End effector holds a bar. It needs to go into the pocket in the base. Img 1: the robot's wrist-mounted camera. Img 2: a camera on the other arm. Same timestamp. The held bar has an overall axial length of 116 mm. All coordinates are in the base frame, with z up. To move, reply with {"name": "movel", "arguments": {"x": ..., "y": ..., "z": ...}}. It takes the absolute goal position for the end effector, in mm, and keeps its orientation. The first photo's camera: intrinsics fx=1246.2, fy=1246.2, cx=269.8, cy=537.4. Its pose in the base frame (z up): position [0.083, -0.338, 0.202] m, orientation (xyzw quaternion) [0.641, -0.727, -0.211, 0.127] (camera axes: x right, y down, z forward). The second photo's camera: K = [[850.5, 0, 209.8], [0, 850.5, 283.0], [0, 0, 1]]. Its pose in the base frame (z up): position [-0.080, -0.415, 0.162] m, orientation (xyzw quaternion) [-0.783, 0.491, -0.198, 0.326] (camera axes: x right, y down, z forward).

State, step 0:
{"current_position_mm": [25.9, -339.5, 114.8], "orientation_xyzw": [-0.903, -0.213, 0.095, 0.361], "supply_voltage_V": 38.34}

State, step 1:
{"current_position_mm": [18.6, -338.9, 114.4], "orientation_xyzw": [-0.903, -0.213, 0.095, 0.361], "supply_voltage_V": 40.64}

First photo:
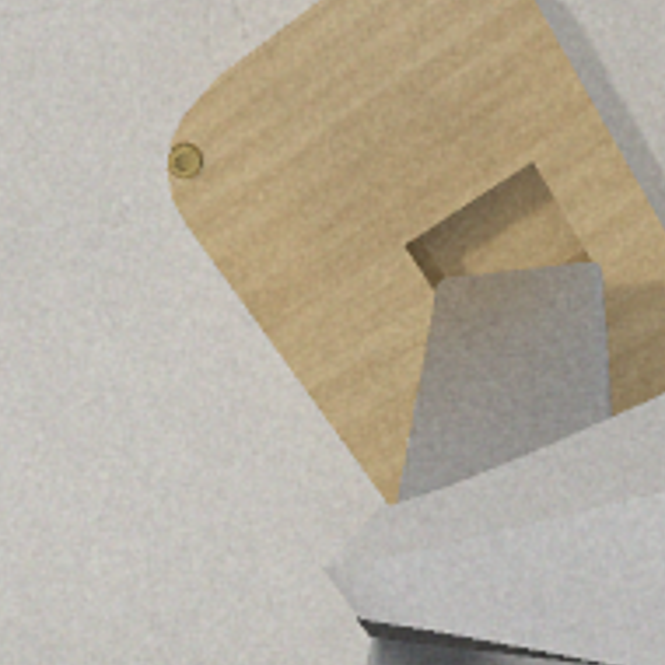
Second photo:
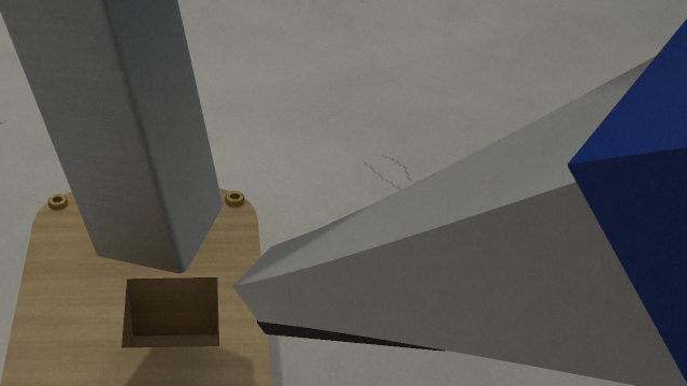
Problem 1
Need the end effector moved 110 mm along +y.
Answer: {"name": "movel", "arguments": {"x": 18.6, "y": -228.9, "z": 114.4}}

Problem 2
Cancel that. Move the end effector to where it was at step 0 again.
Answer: {"name": "movel", "arguments": {"x": 25.9, "y": -339.5, "z": 114.8}}
